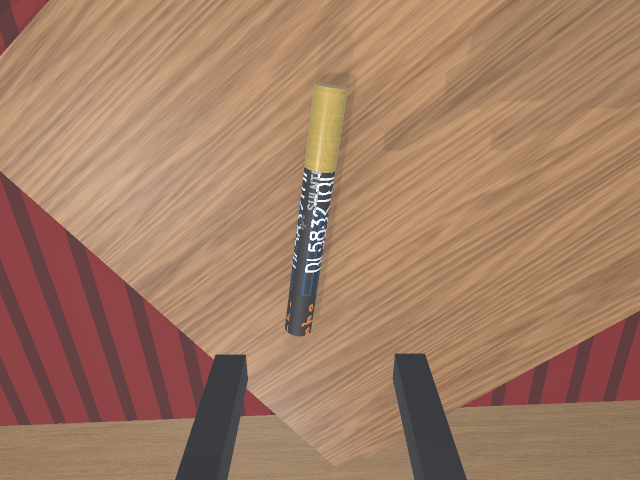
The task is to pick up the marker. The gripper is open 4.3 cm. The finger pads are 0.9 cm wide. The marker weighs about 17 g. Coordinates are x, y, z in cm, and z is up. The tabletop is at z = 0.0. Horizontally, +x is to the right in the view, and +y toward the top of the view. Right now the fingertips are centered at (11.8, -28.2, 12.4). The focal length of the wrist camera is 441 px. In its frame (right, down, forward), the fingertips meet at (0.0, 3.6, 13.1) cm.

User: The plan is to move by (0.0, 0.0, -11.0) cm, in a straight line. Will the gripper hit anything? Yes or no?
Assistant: No

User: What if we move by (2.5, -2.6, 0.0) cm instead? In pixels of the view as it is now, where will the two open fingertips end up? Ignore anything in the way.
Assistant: (330, 427) and (463, 426)

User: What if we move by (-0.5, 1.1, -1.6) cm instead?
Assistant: (237, 303) and (372, 303)

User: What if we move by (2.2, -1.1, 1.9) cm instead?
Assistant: (323, 443) and (483, 443)
